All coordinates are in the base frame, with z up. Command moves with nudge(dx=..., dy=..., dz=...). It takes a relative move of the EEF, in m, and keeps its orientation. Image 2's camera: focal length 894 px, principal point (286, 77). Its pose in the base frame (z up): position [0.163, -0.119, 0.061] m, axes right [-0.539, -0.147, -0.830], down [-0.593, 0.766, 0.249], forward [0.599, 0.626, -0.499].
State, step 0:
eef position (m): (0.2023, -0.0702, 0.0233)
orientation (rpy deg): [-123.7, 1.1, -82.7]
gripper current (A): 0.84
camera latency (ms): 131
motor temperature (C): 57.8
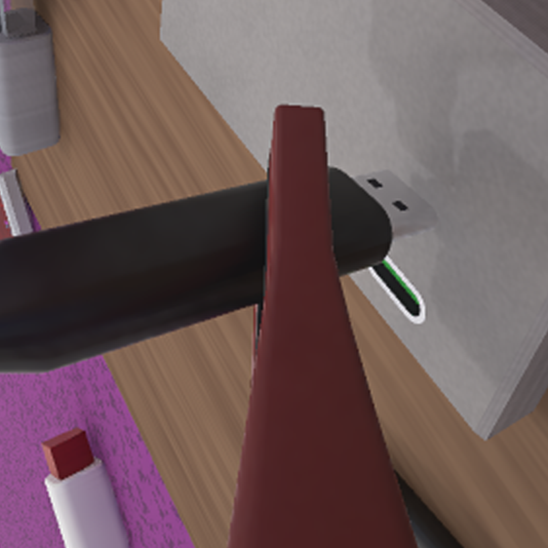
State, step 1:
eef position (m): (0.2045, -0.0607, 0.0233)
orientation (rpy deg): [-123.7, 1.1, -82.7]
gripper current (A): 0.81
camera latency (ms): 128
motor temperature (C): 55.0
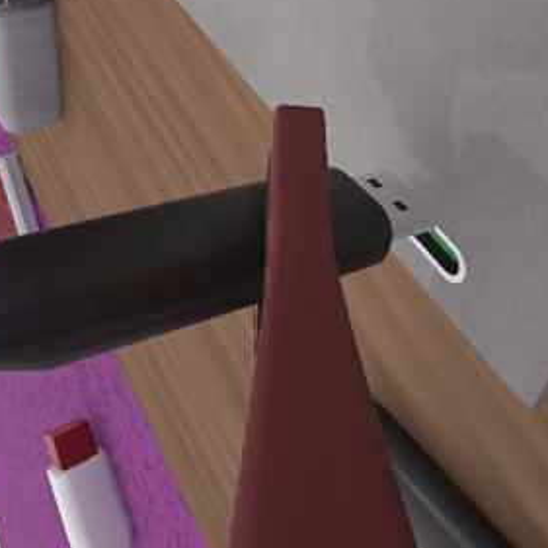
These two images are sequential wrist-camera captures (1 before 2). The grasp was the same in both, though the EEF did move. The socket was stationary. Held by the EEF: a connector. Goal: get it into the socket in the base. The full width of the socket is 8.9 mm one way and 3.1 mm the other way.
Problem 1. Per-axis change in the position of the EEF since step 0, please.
(0.0022, 0.0095, 0.0000)

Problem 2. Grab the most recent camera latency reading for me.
128 ms

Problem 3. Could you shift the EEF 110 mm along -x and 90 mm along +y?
nudge(dx=-0.1100, dy=0.0900, dz=0.0000)
